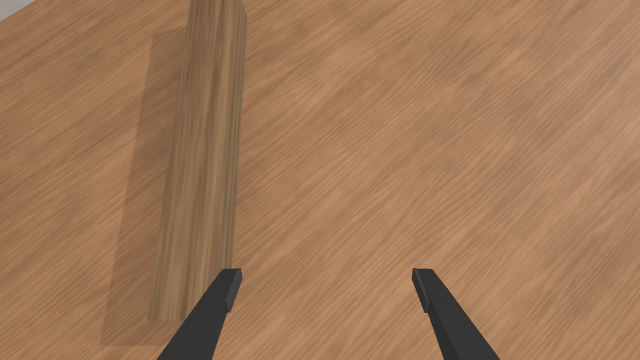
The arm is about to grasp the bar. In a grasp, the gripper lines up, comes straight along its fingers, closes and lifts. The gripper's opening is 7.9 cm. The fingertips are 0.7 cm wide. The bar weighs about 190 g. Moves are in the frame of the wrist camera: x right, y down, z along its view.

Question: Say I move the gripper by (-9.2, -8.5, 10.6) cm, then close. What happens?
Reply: It's held firmly, and lifts cleanly.

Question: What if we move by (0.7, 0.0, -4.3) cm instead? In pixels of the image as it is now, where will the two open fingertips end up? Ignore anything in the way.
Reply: (229, 315) and (477, 315)

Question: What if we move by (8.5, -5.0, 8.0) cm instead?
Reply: (384, 171) and (492, 171)

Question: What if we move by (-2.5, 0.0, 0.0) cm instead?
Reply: (188, 272) and (357, 272)

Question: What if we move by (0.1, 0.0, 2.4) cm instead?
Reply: (256, 259) and (400, 259)
